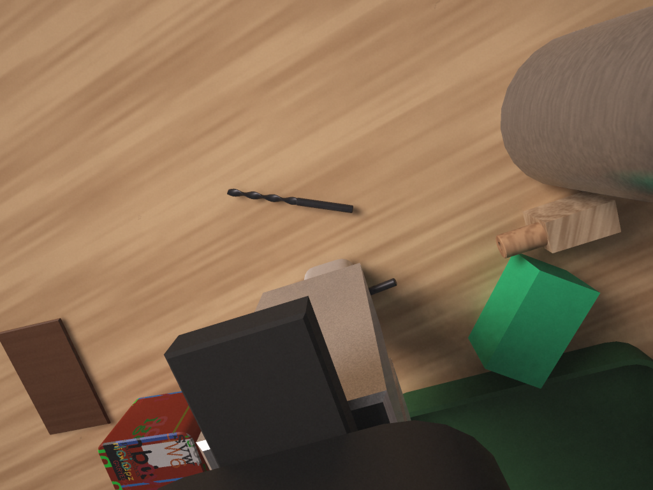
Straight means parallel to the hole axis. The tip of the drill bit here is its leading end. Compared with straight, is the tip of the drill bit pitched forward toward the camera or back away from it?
The tip is pitched forward toward the camera.
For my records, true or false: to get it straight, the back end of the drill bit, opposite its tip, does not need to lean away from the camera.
True
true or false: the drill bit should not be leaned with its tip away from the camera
false
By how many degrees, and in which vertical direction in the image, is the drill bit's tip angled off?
3.3° up
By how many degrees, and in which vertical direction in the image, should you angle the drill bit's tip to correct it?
3.3° down
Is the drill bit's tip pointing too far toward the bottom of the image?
No
